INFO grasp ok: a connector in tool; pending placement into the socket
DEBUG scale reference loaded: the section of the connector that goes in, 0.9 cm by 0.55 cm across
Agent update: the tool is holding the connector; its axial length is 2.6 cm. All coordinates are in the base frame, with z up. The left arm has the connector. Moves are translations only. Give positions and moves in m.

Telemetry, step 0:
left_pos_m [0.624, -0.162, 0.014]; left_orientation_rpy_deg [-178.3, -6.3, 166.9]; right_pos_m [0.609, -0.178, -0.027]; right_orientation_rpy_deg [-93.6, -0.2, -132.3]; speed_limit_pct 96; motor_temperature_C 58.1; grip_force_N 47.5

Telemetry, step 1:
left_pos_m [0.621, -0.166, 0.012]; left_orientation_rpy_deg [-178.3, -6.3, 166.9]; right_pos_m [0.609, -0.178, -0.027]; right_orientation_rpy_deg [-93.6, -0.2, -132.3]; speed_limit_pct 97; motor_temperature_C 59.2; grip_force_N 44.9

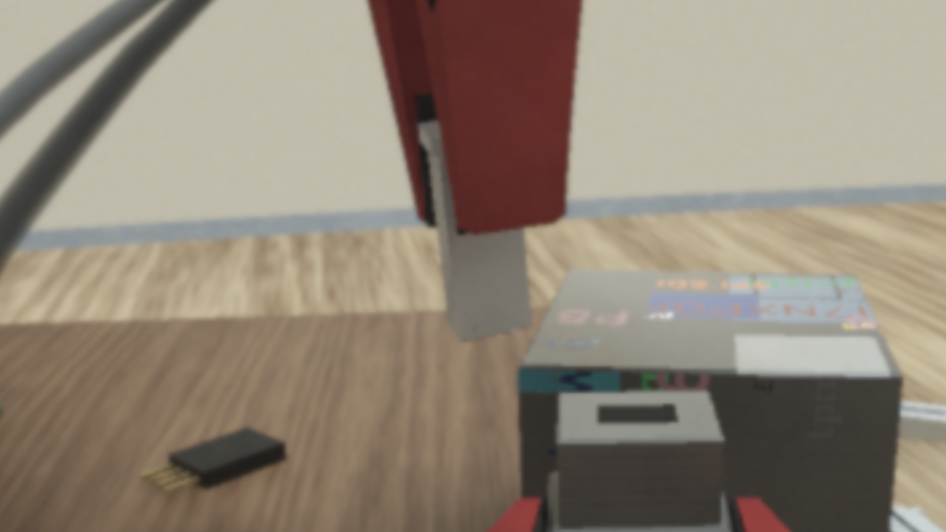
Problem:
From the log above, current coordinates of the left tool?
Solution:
[0.621, -0.166, 0.012]
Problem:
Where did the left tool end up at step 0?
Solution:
[0.624, -0.162, 0.014]
